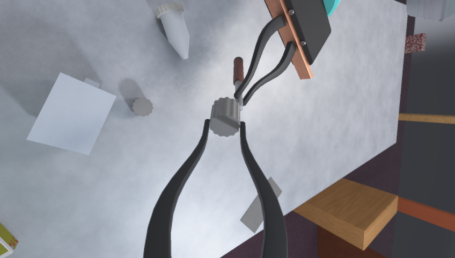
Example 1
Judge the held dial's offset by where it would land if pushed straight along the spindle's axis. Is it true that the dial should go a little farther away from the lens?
Yes

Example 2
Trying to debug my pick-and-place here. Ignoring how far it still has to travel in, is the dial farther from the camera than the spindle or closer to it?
Closer

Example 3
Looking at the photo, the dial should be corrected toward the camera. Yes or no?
No

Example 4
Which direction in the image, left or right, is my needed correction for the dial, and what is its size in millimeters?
Right, 10.5 mm

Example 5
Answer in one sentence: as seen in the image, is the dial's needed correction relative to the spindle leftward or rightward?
Its needed correction is rightward.

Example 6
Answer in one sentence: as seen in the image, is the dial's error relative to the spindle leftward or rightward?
Its error is leftward.
